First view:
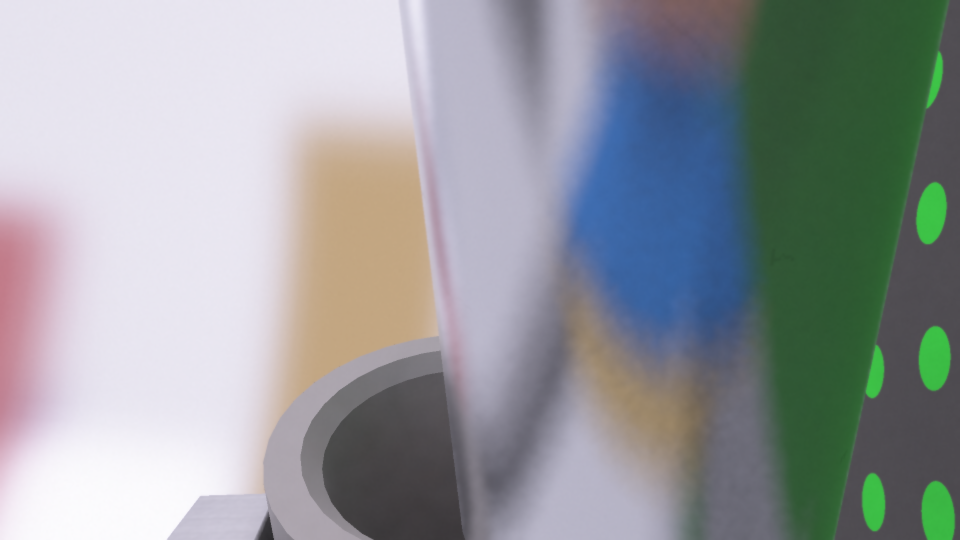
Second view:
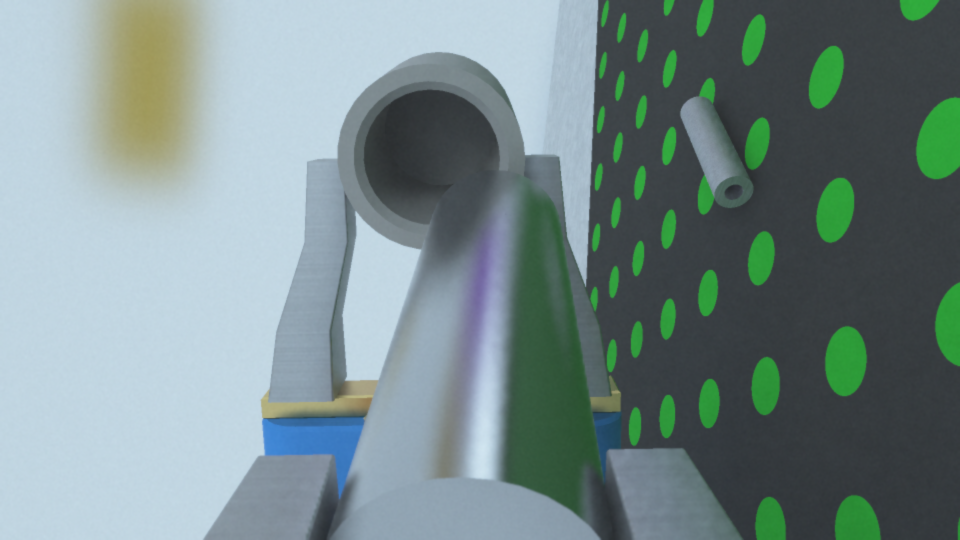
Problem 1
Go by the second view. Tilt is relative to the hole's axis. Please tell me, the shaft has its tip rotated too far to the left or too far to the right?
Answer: Too far to the right.
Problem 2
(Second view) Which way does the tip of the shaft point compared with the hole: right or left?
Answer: Right
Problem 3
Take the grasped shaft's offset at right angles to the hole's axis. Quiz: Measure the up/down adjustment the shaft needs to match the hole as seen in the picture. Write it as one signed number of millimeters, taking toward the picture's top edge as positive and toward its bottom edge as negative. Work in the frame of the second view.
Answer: +16 mm
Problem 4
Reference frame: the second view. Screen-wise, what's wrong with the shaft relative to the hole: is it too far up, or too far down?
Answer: It's too far down on the screen.
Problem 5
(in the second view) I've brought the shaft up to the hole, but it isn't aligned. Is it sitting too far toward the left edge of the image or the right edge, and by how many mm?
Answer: The right edge, 15 mm
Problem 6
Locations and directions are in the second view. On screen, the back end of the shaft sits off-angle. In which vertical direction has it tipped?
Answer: Down
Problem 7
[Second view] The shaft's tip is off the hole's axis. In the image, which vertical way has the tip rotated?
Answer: Up
